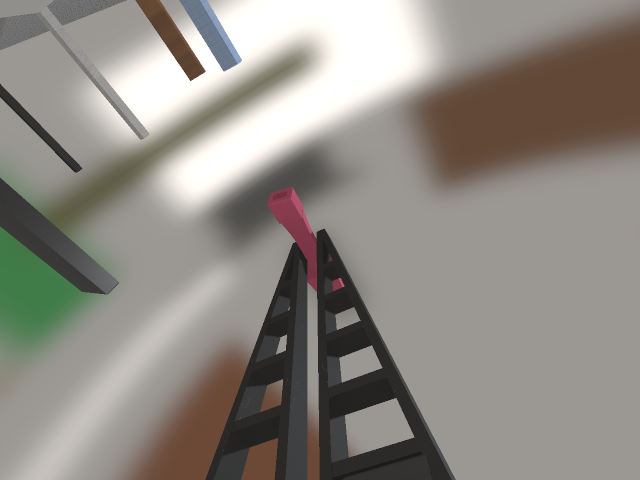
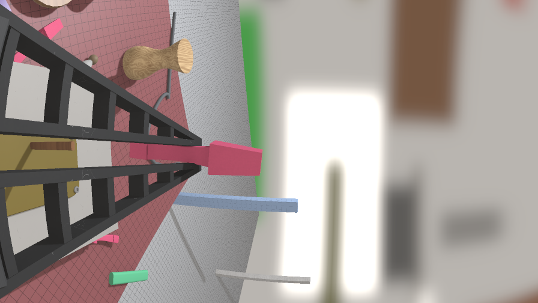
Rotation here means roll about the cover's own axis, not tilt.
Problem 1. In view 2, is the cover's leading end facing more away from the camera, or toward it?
away
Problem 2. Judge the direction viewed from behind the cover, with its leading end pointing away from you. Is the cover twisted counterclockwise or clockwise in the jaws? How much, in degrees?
10 degrees counterclockwise
